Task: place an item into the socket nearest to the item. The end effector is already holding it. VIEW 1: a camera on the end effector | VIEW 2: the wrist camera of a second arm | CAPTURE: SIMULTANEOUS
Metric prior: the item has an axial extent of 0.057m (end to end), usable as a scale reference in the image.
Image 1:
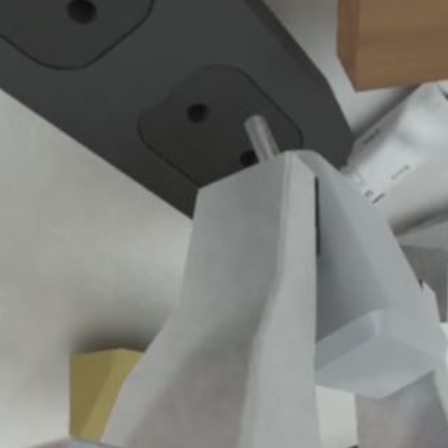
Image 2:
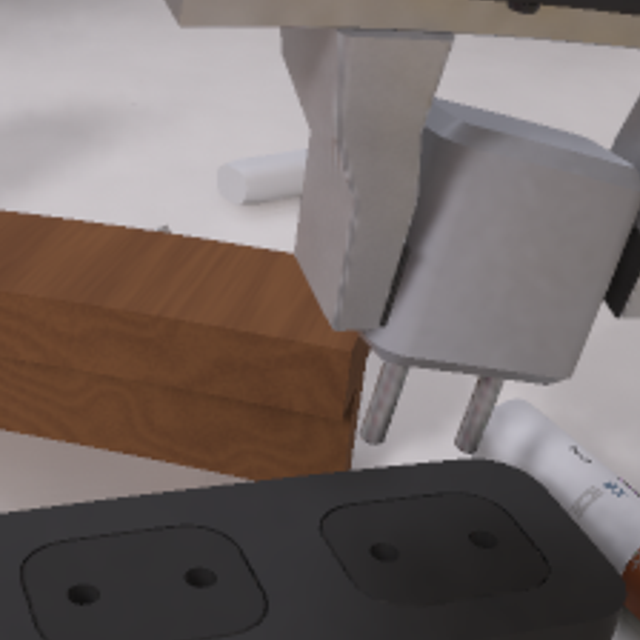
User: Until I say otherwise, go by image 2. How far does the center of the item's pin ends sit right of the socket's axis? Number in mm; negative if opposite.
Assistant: -6.1

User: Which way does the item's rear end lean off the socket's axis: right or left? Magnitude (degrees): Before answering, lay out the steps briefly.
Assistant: Tip at [418, 444]
50 mm back along its center line: [516, 172]
If it were straight, that would be at [465, 166]
The difference has a component of 51.9 px right
At about 6.53 px/mm, that's 51.9 / 6.53 = 7.9 mm
Its rear end leans asin(7.9 / 50) = 9° that way, so its tip points left
=> right, 9°

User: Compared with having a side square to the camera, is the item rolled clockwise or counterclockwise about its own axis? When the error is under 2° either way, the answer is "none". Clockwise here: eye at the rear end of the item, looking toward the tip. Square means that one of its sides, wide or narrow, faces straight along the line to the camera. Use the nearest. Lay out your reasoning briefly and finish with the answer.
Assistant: Across its tip, its midline runs from [359, 438] to [474, 449]
Square to the camera, that would run from [355, 420] to [481, 469]
So it's rolled about 35° counterclockwise
=> counterclockwise

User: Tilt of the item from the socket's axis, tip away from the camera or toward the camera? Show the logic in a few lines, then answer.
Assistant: If it were straight, the item would be seen about 60° from end-on
It's seen about 66° from end-on
Its rear end leans 66 - 60 = 6° away from the camera, so its tip points toward the camera
=> toward

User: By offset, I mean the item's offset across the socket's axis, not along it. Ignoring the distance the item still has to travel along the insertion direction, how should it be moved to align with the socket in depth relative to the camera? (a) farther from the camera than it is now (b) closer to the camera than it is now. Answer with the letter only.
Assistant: b

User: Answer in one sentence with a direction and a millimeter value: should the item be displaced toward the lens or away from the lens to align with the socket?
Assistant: It should be displaced 10.8 mm toward the lens.

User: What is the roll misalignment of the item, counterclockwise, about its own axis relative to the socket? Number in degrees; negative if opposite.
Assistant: 0

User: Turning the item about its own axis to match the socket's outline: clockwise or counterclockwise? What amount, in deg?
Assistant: 0°
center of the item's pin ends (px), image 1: [278, 141]
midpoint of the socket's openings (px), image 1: [225, 137]
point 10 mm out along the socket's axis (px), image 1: [232, 163]
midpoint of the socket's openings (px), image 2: [435, 545]
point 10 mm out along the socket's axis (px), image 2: [445, 496]
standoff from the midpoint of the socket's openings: 12.5 mm
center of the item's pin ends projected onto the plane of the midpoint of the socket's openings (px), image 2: [407, 504]
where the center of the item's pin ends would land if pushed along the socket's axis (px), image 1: [267, 109]

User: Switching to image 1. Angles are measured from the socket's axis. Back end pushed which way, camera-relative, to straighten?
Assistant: Toward the camera.

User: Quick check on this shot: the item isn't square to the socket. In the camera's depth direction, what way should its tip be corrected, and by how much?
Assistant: Away from the camera, 10°
